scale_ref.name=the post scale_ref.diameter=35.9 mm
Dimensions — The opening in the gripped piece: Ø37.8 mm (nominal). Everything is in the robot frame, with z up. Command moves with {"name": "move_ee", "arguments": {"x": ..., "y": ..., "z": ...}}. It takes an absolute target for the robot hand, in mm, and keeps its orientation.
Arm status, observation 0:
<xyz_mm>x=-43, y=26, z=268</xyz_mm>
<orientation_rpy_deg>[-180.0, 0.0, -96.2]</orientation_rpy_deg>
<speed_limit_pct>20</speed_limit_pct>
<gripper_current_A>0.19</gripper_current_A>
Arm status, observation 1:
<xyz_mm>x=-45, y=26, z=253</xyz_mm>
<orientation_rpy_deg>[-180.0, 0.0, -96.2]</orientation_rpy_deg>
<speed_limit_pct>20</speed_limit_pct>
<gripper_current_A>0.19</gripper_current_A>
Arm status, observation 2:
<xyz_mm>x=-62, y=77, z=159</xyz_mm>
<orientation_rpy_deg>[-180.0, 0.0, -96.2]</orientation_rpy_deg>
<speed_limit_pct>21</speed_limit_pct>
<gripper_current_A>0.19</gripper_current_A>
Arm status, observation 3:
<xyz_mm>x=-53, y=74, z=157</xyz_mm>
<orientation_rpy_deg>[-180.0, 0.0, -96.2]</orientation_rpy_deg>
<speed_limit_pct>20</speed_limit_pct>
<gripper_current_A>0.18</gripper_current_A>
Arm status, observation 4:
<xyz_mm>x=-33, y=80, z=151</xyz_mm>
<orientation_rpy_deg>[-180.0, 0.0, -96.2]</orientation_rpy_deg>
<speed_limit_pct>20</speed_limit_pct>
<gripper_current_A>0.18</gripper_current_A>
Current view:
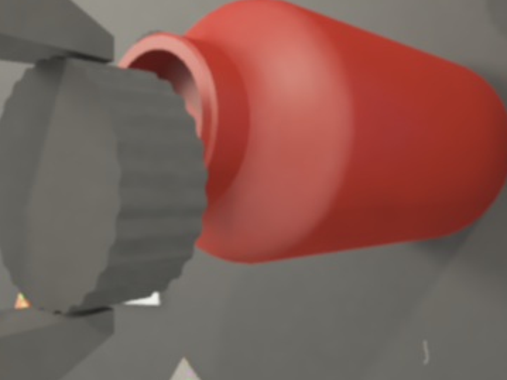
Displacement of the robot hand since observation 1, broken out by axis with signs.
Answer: x=12, y=54, z=-102

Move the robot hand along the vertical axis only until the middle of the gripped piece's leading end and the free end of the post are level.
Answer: {"name": "move_ee", "arguments": {"x": -33, "y": 80, "z": 142}}
